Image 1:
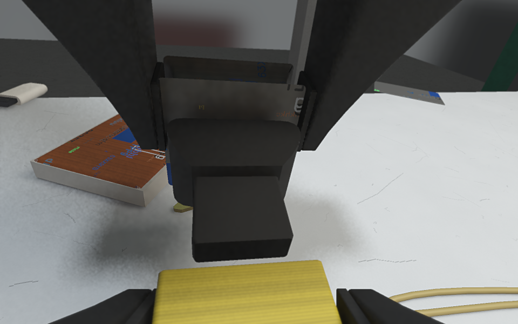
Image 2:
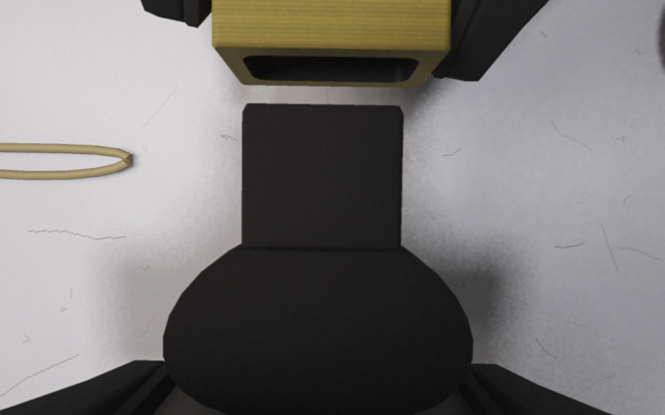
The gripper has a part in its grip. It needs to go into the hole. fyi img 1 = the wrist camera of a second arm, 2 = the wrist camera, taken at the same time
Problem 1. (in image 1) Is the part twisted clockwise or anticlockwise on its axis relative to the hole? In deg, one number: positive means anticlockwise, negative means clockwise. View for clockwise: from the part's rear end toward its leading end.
0.0
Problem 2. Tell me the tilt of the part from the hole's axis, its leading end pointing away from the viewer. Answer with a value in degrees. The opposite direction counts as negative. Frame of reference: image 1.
-0.7
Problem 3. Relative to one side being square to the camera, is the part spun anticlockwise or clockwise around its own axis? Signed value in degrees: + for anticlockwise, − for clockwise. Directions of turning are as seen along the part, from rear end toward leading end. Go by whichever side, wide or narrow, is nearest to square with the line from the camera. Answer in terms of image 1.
8.6
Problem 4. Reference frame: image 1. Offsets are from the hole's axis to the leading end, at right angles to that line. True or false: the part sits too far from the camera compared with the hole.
False
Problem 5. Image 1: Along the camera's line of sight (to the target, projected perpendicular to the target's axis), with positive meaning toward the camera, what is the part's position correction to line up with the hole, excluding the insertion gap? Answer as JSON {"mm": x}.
{"mm": -2.0}
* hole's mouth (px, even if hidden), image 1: (240, 284)
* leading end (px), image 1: (243, 250)
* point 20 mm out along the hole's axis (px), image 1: (233, 209)
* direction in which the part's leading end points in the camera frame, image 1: [0.14, 0.65, -0.74]
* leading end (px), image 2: (323, 110)
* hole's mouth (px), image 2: (331, 70)
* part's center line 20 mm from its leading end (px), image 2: (321, 245)
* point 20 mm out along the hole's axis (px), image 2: (329, 200)
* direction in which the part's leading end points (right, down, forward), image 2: [0.01, -1.00, -0.04]
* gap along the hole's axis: 6.6 mm
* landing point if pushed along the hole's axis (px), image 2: (324, 65)
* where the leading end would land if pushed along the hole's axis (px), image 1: (246, 279)
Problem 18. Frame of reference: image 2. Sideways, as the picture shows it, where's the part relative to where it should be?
Too far left
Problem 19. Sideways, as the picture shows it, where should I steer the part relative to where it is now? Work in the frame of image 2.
Further right
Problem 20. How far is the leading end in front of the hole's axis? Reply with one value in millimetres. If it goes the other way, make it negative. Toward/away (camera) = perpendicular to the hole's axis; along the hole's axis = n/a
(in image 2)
2.1
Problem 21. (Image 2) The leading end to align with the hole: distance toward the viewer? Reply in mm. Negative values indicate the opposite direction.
-2.1
